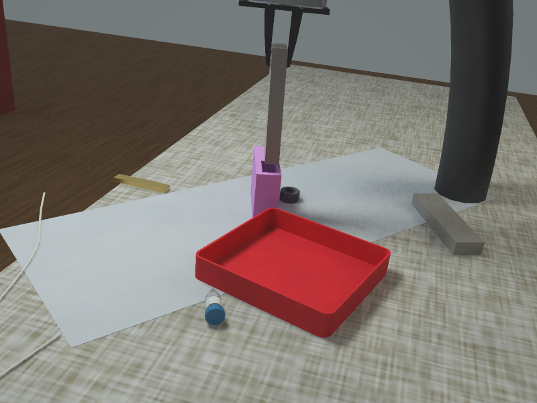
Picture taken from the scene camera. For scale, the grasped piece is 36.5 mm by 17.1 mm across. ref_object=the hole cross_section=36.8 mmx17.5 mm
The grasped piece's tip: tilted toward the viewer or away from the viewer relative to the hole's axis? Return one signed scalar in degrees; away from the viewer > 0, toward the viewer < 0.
-0.4
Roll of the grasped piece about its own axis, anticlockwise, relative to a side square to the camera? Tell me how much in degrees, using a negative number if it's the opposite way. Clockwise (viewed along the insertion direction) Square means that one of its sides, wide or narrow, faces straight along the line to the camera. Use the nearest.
3.3
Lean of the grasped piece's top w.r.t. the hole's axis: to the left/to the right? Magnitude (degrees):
Left, 1.2°
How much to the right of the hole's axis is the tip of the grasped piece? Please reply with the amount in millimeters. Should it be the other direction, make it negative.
2.4
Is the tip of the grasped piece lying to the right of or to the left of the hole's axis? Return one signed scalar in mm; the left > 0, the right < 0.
-2.4
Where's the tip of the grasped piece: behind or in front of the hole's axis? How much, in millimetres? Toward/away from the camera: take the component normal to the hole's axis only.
Unclear from this view: somewhere between 9.0 mm in front and 5.0 mm behind. I'd look again from closer, or from another side.
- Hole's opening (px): (268, 166)
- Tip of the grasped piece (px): (271, 158)
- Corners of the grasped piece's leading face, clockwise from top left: (264, 153), (277, 153), (279, 164), (264, 163)
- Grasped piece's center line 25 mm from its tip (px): (272, 139)
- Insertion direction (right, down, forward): [-0.09, 0.90, 0.43]
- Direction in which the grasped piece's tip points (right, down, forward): [-0.06, 0.90, 0.43]
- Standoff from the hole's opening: 10.7 mm
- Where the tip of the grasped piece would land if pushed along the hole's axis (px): (270, 166)
